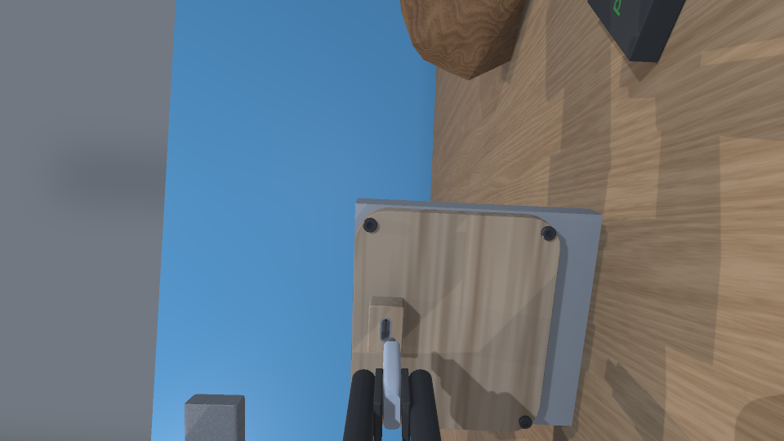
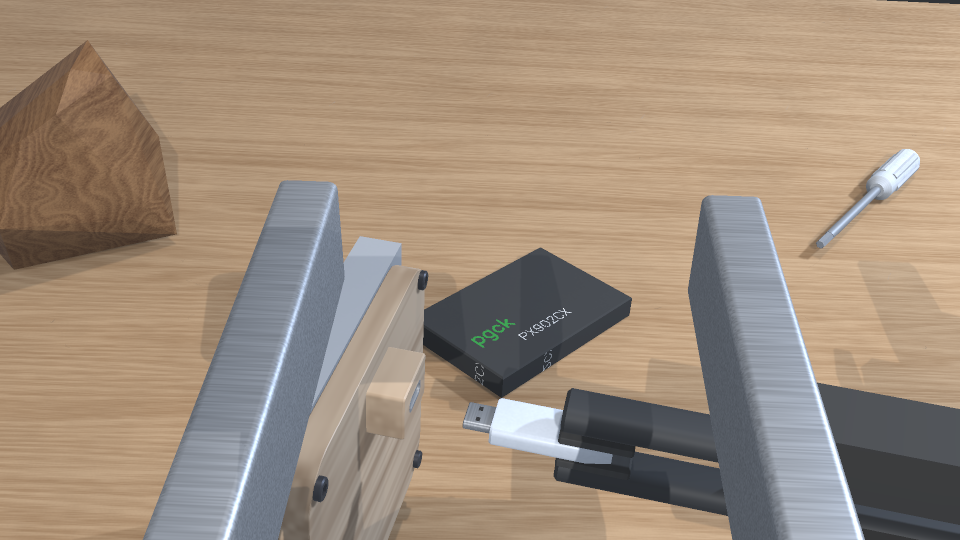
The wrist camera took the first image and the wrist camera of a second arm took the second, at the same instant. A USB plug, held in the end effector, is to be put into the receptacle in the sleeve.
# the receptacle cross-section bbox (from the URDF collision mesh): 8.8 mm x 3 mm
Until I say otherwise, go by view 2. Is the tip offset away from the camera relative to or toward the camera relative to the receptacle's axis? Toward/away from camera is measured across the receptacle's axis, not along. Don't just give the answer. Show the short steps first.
View 2: tip at (466, 414), receptacle at (414, 396)
View 1: tip at (391, 348), receptacle at (385, 330)
Let g be the gap along the axis, d the offset away from view 2's camera, and s the offset downward in view 2
s ≈ 2.1 mm
In view 2 it looks 13.1 mm out along the axis: 0.98 g + 0.19 d = 13.1
In view 1 it looks 6.0 mm out along the axis: 0.44 g - 0.67 d + 0.6 s = 6.0
Solving: g = 13.1 mm, d = 1.5 mm
Answer: Away

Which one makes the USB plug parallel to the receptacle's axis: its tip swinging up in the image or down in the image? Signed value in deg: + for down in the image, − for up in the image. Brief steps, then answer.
Tip at (466, 414)
20 mm back along its center line: (546, 430)
If it were straight, that would be at (546, 430)
The difference has a component of 0.3 px down in the image
At about 4.18 px/mm, that's 0.3 / 4.18 = 0.1 mm
Its tail end leans asin(0.1 / 20) = 0° that way
Answer: 0

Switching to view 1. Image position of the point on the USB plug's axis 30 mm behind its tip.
(391, 398)

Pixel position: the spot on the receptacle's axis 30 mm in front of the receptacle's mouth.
(383, 373)

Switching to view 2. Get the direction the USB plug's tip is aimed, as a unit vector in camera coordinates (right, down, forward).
[-0.97, -0.17, 0.14]

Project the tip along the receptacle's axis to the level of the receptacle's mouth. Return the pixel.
(414, 404)

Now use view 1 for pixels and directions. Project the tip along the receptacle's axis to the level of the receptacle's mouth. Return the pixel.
(392, 331)

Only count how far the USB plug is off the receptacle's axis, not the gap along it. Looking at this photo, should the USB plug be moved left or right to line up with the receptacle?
It should be moved left.

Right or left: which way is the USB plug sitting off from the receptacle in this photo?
right

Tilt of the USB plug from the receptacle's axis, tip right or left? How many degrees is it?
Left, 1 degree
